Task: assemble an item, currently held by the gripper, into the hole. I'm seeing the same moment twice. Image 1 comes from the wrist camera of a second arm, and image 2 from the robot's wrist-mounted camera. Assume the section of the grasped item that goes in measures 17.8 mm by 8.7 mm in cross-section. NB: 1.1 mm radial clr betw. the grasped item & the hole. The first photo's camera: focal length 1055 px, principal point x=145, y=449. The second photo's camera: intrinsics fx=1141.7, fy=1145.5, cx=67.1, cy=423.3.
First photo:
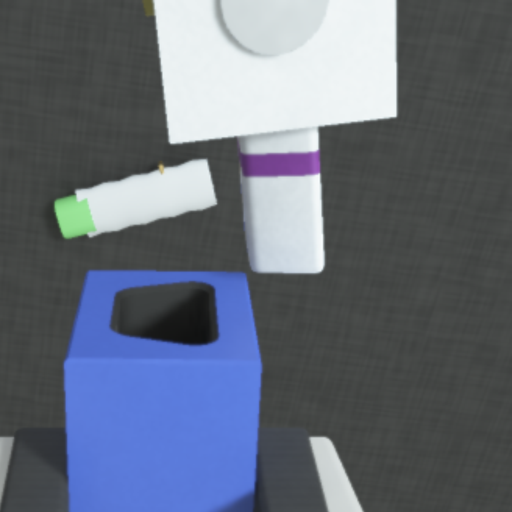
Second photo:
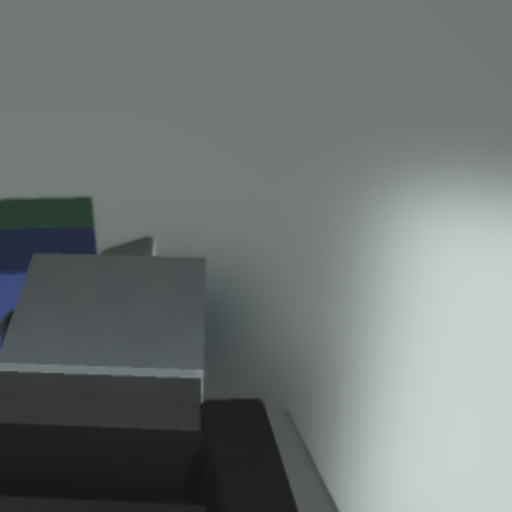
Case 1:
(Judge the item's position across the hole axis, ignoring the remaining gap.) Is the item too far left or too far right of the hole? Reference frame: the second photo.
right

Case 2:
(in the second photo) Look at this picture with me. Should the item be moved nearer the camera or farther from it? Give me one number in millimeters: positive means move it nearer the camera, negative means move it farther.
-12.7 mm

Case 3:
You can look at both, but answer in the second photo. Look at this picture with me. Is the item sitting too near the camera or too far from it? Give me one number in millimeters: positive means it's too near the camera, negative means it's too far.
+12.7 mm

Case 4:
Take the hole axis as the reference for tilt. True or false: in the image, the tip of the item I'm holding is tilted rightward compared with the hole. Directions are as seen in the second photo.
True

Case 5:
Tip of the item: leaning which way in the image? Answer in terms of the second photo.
Right

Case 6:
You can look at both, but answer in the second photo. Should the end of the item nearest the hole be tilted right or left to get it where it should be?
left
